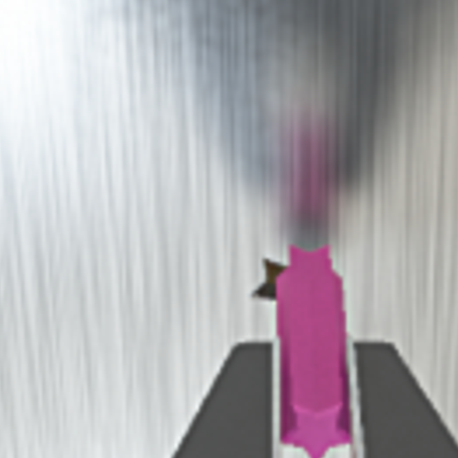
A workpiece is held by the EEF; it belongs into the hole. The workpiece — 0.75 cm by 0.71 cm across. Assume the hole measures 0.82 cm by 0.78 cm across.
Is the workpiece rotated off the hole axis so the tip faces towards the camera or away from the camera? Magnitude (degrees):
towards, 0.5°

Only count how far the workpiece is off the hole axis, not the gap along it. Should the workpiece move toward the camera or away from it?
away

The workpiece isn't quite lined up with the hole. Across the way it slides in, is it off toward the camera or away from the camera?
toward
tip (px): (309, 267)
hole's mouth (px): (286, 285)
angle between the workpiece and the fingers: 0.5°
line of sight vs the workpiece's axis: 30.3°

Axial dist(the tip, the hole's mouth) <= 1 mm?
no
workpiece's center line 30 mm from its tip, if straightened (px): (316, 428)
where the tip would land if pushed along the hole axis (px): (308, 250)
